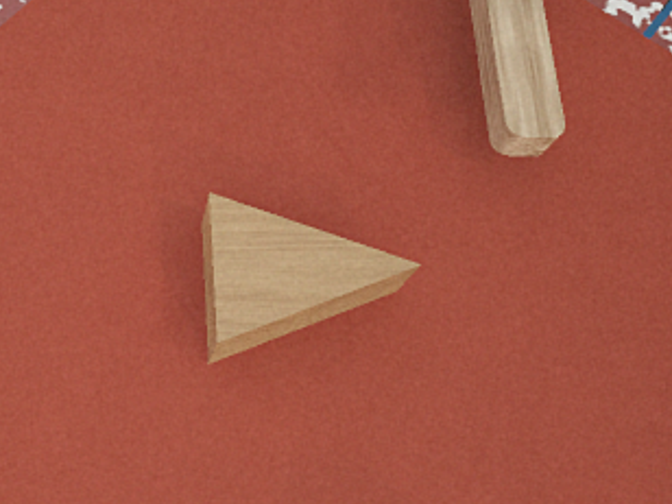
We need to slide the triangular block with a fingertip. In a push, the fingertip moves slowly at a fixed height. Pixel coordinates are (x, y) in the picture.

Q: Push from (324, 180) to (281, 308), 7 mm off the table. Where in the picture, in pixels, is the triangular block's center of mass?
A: (275, 278)

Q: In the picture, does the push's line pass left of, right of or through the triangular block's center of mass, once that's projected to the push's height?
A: Right of it

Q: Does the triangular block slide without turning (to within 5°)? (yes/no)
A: no
